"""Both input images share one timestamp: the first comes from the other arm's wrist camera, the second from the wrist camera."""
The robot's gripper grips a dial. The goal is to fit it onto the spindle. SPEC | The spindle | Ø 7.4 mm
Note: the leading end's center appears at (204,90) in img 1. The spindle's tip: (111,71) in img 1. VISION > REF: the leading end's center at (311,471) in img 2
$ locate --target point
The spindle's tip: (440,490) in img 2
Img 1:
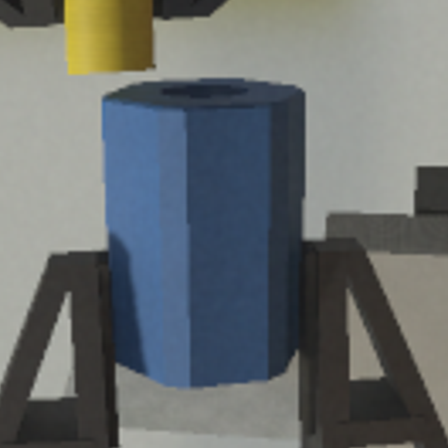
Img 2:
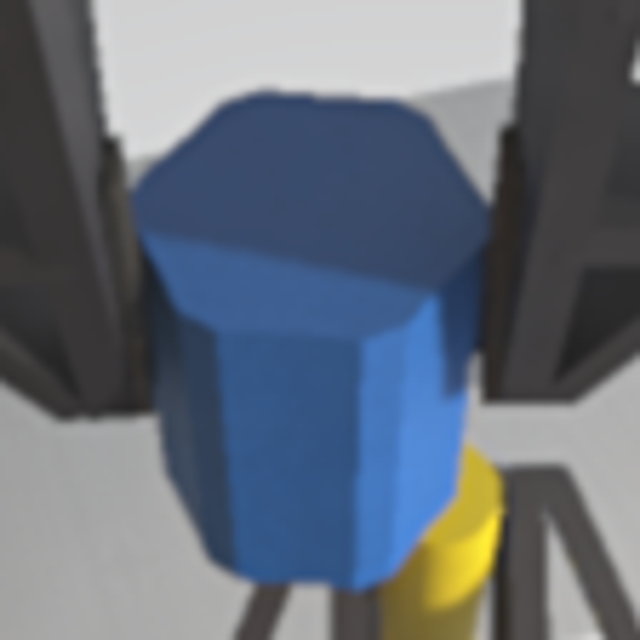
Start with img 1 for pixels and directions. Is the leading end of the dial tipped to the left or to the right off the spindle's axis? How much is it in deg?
right, 1°

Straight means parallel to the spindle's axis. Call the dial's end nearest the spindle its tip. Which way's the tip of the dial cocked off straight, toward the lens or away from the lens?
Toward

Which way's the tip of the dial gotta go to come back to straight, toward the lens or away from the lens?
Away

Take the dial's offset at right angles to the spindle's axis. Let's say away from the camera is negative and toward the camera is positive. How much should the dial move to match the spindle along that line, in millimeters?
+0.9 mm

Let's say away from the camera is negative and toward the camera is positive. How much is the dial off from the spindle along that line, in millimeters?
-0.9 mm

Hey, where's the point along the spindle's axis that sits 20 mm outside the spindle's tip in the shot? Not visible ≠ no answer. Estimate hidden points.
(124,301)

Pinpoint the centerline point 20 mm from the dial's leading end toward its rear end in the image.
(207,310)

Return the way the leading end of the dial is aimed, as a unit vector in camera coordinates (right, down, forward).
[-0.02, -0.95, -0.32]

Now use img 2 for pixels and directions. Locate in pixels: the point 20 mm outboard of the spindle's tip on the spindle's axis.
(458,316)

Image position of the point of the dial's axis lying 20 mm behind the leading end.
(309,256)

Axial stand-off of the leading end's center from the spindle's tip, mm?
2.1 mm

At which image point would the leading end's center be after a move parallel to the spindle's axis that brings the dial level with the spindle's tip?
(312,486)

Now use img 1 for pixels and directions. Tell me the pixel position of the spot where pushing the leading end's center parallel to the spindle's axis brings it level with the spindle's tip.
(203,66)
